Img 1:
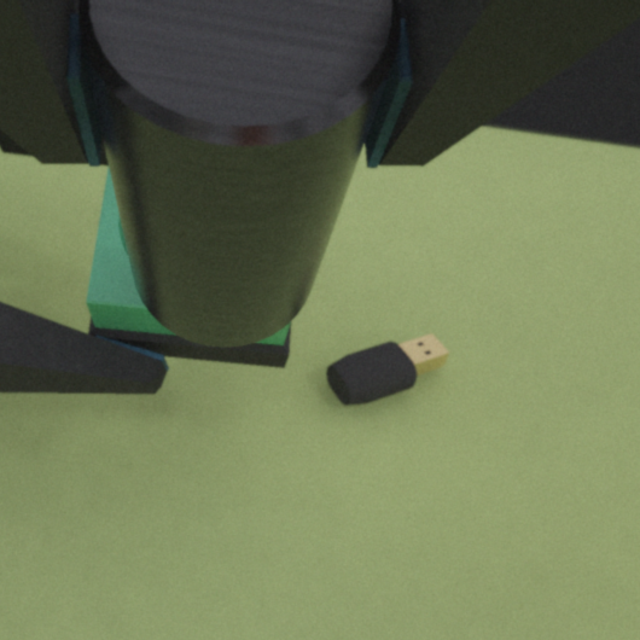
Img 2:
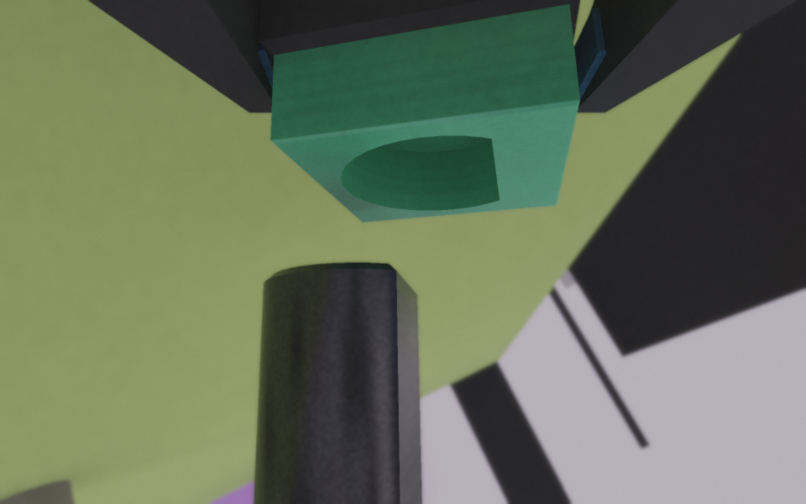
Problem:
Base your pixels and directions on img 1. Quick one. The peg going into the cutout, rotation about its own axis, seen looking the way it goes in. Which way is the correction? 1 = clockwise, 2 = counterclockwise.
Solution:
2
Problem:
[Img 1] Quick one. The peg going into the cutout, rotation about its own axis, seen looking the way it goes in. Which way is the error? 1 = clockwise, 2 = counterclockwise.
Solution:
1
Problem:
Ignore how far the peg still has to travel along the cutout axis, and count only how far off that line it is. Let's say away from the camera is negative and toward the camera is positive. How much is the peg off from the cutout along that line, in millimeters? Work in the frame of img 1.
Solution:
+15.7 mm
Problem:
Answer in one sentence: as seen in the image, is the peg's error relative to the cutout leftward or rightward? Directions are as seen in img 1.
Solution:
Its error is rightward.
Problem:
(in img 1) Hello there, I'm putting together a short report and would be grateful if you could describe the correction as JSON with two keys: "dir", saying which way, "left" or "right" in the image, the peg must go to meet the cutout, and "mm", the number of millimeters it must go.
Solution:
{"dir": "left", "mm": 4.7}
